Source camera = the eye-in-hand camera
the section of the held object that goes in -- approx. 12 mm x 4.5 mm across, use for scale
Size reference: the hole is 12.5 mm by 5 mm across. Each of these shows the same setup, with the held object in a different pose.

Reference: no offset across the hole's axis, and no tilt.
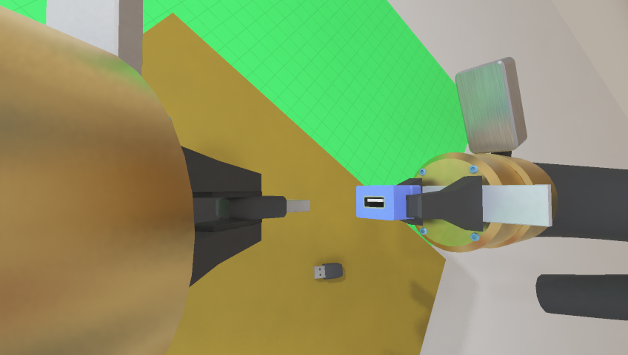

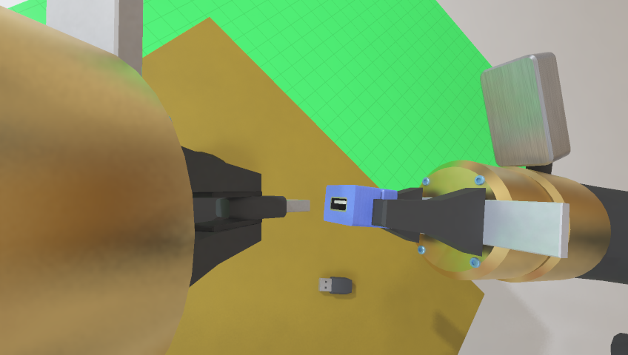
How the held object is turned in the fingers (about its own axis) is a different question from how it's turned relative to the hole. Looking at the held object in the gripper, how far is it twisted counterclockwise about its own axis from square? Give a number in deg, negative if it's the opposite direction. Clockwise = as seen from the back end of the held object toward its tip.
0
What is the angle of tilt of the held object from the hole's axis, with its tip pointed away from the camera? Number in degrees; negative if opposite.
11

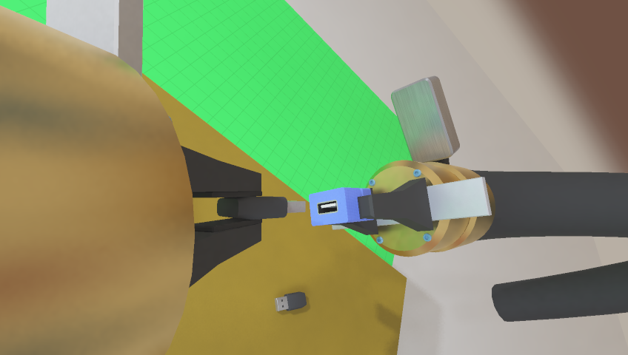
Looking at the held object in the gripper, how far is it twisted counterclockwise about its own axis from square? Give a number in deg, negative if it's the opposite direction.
0
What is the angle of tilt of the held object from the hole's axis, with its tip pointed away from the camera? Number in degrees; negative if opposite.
4

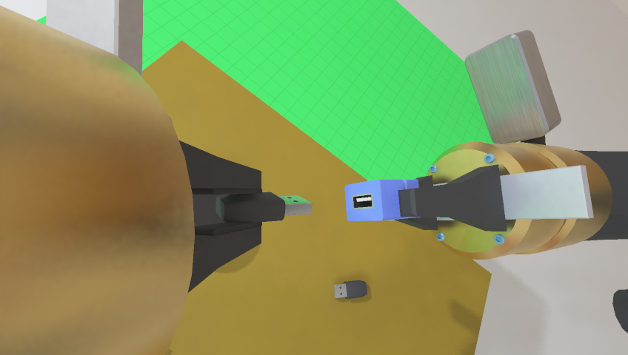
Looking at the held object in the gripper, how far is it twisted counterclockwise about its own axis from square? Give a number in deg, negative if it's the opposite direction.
-14
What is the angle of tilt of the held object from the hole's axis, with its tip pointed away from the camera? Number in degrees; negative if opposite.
0
